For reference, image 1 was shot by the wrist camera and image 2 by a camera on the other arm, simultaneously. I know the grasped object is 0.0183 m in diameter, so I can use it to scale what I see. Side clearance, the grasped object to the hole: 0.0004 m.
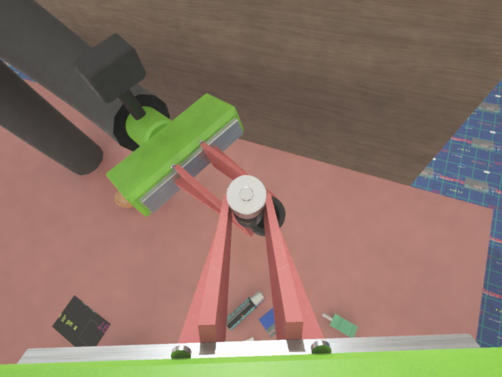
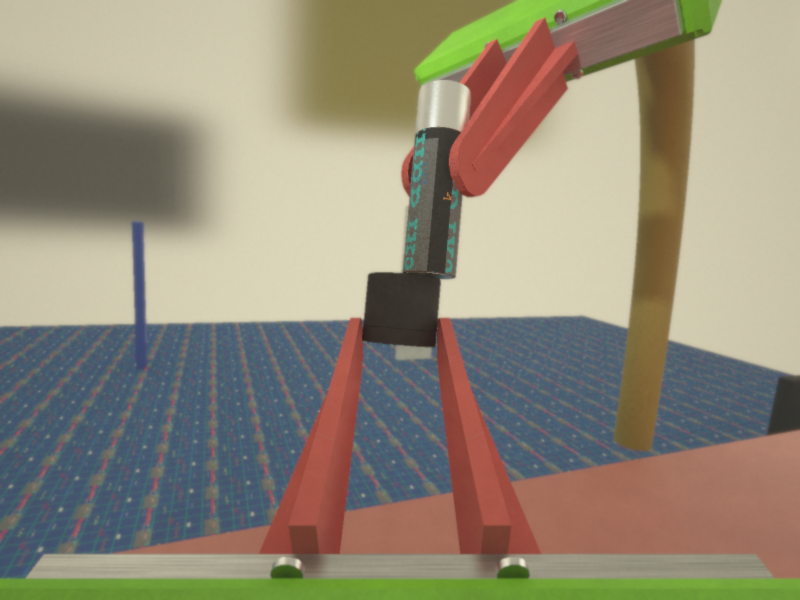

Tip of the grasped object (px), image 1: (248, 214)
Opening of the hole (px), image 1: (265, 213)
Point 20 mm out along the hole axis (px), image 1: (267, 209)
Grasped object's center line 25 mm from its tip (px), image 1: (247, 208)
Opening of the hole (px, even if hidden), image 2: (404, 277)
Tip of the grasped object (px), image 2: (429, 276)
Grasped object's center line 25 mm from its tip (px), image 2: (435, 204)
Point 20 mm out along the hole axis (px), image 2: (409, 222)
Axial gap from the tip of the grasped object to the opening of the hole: 0.2 mm
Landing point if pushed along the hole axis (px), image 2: (428, 276)
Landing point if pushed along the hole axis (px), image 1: (248, 214)
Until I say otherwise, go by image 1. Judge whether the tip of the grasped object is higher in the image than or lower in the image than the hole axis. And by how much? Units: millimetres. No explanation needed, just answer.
0.1 mm lower
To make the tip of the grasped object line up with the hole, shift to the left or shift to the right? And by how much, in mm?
11.7 mm right
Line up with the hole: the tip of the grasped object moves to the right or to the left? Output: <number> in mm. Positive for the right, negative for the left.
11.7
